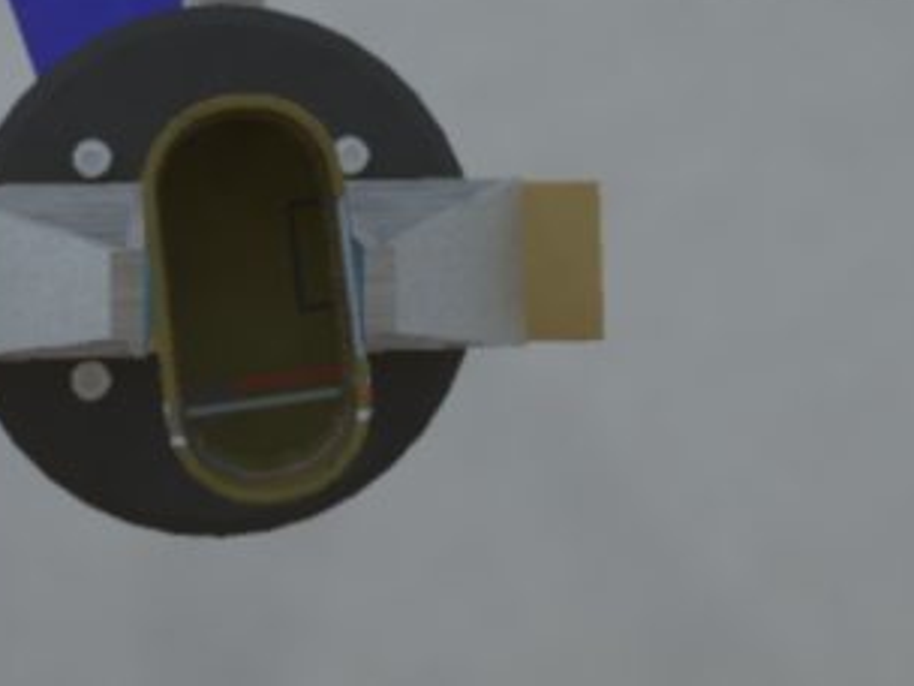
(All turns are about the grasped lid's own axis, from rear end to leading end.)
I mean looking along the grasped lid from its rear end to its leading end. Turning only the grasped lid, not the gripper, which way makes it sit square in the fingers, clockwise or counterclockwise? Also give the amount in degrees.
Counterclockwise, 6°

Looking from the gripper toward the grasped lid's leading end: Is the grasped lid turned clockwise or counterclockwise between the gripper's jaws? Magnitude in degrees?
Clockwise, 6°

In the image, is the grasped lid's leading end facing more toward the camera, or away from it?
Toward
